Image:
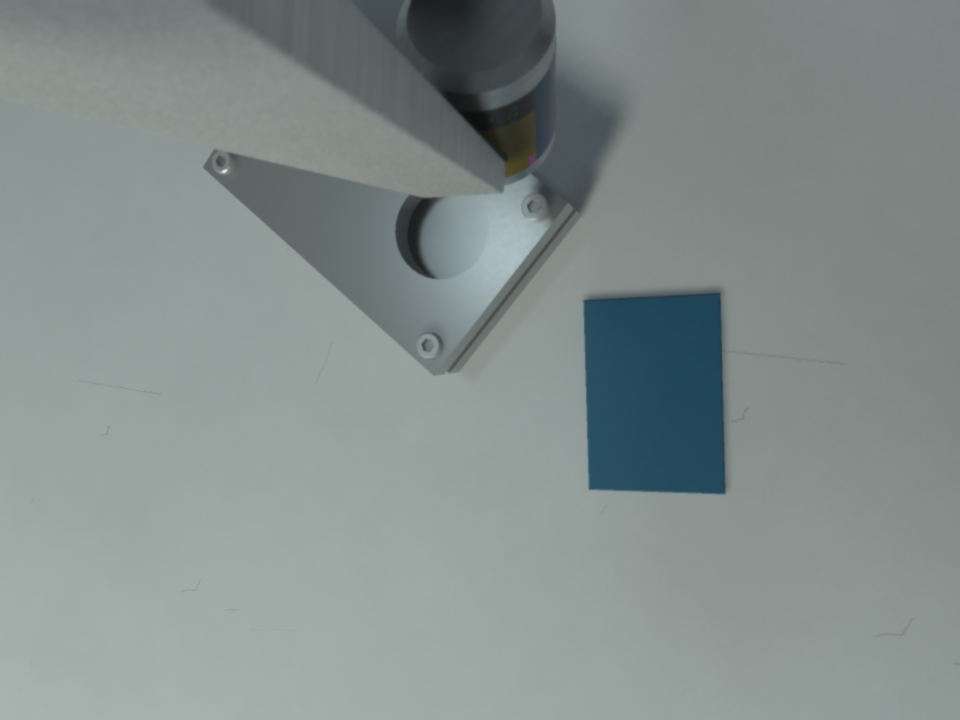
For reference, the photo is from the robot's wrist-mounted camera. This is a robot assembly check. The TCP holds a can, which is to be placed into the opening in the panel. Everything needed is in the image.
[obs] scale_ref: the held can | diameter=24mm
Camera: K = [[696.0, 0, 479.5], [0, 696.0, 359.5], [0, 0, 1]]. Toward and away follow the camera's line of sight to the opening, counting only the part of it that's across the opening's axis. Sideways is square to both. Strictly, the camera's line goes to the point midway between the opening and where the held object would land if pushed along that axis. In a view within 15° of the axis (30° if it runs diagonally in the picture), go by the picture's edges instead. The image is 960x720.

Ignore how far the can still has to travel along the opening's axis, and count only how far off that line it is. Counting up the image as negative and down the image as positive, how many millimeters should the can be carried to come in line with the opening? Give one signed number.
+22 mm
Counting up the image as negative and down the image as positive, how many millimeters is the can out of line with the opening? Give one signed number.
-22 mm
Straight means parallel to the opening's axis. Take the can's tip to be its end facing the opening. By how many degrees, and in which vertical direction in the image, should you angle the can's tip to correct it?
21° up
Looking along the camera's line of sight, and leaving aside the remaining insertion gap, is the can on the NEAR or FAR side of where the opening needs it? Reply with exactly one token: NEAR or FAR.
NEAR
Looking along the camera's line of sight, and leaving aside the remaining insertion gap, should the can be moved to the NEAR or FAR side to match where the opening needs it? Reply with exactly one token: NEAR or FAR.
FAR
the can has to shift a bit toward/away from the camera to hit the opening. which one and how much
away, 15 mm
